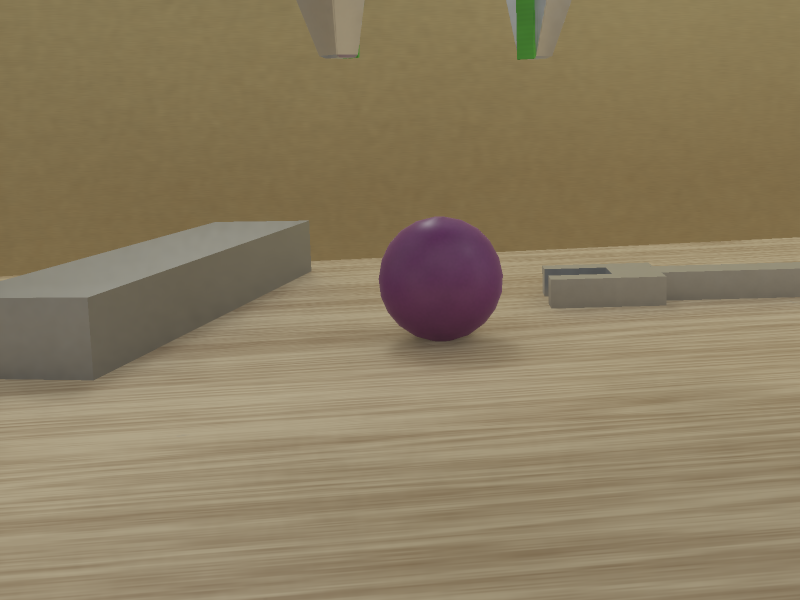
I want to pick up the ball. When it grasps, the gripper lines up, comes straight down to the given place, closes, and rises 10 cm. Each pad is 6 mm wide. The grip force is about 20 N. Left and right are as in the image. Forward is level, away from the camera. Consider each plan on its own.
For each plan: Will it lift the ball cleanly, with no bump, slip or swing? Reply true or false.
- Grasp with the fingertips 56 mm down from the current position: true
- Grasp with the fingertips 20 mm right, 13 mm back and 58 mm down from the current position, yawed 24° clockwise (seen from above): false
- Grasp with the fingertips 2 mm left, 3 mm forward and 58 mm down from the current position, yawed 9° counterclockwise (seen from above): true
